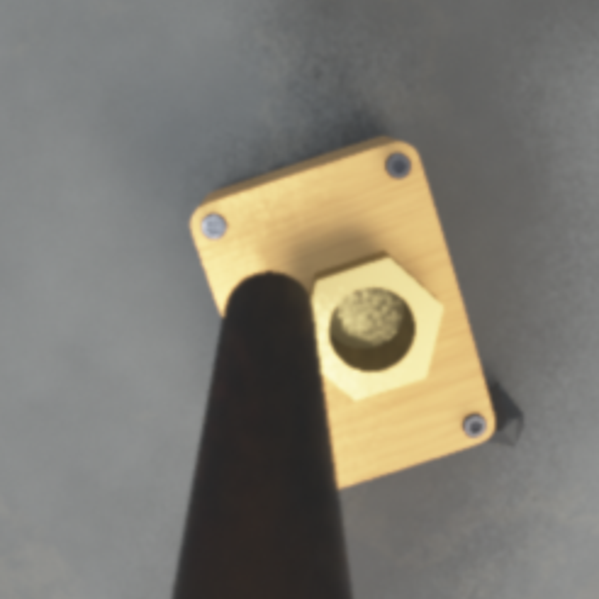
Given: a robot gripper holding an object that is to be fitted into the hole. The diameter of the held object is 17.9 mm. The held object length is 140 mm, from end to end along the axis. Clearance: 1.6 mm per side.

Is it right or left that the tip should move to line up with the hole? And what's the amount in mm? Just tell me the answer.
Right, 24 mm
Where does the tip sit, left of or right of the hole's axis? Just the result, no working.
Left
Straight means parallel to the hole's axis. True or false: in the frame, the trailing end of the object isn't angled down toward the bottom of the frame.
False
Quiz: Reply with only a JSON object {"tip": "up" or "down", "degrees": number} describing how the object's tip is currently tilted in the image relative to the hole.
{"tip": "up", "degrees": 4}
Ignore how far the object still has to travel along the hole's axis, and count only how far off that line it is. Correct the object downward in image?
Yes
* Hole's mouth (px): [372, 330]
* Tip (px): [268, 314]
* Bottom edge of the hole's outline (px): [370, 373]
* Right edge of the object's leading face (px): [314, 314]
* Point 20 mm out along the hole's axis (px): [382, 354]
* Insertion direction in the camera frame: [0.02, -0.19, 0.98]
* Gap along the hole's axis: 32 mm
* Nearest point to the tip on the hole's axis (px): [389, 372]
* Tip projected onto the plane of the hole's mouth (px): [269, 280]
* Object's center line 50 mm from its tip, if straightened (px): [267, 399]
